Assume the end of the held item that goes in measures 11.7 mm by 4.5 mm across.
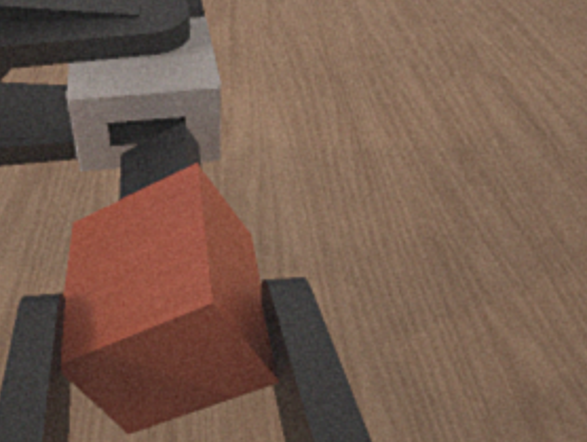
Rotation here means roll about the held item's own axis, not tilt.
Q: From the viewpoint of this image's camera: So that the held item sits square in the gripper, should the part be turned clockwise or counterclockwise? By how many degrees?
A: Clockwise, 28 deg
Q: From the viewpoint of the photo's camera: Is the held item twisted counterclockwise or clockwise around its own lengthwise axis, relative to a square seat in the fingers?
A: Counterclockwise
